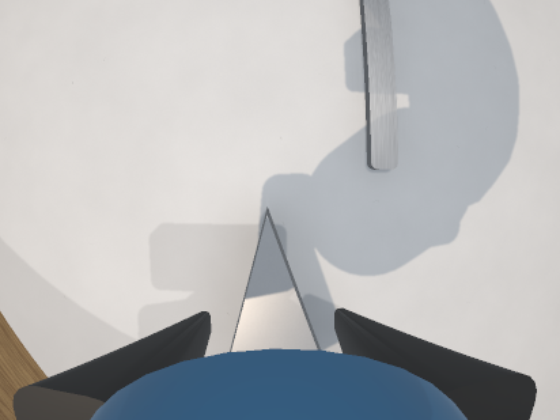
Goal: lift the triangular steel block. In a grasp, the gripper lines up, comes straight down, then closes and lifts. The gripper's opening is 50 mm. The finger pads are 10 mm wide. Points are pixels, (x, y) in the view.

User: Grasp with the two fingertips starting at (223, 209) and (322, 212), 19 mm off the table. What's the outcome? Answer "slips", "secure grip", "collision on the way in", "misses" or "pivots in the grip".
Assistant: slips
